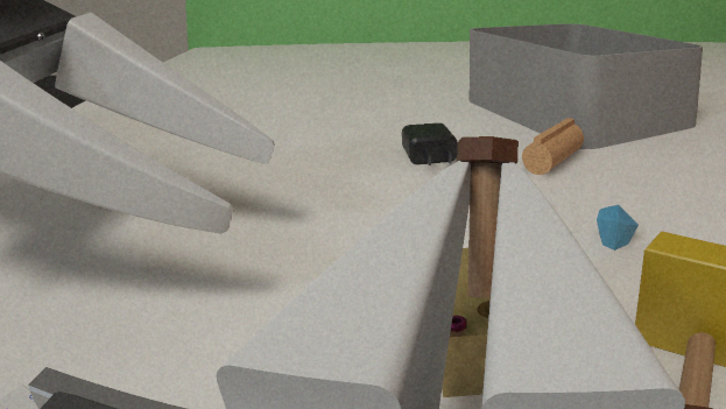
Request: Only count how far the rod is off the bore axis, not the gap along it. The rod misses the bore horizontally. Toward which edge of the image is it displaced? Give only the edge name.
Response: left
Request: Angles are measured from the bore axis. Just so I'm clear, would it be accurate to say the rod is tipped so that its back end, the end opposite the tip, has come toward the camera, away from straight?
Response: No
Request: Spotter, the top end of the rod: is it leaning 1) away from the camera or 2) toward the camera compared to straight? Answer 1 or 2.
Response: 1
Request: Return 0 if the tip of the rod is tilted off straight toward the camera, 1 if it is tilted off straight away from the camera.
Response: 0
